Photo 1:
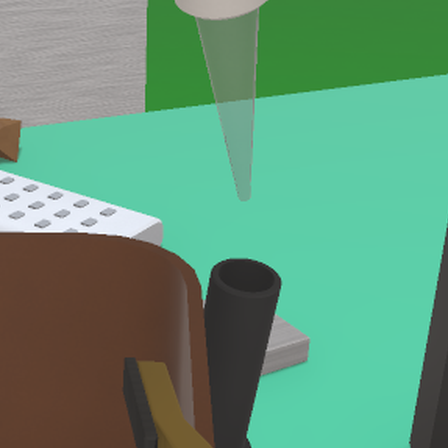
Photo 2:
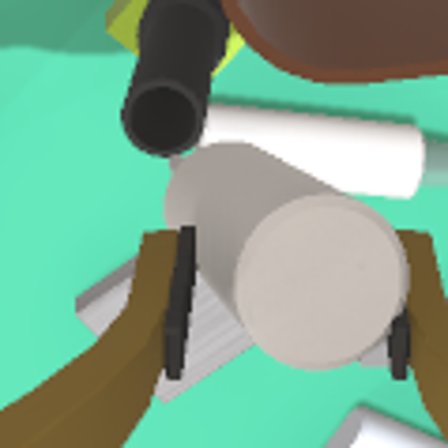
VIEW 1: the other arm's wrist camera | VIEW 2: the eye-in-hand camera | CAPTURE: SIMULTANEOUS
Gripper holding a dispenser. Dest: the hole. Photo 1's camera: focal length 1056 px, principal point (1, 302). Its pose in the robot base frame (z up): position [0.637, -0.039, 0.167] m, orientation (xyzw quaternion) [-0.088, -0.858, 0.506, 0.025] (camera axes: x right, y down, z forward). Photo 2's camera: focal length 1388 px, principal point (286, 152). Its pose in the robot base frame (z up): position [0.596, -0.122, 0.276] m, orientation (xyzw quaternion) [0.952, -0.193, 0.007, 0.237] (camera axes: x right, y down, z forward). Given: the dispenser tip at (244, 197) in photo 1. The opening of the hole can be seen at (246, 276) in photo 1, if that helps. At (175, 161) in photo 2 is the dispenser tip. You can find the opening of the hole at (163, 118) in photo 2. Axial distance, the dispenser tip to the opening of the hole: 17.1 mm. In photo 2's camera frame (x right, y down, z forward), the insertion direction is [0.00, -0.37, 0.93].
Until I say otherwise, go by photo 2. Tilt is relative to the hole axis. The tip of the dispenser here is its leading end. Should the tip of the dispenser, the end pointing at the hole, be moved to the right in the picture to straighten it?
Yes
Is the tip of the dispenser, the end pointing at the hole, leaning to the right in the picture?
No
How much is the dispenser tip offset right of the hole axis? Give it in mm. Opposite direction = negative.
3.4
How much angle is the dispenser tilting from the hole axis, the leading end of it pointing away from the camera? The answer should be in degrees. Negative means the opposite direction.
17
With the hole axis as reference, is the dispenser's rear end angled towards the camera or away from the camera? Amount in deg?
towards, 17 degrees
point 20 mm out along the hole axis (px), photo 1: (264, 188)
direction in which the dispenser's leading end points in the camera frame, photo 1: [0.23, 0.66, 0.72]
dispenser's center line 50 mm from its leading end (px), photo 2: (235, 211)
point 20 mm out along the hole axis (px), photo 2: (152, 163)
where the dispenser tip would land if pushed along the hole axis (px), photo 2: (182, 123)
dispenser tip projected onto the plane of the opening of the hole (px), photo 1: (229, 271)
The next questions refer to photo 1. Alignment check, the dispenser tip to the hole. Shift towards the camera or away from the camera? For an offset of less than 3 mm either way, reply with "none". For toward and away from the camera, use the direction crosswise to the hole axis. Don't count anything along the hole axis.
none
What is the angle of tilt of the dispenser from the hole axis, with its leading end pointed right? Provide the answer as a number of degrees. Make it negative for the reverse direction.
12
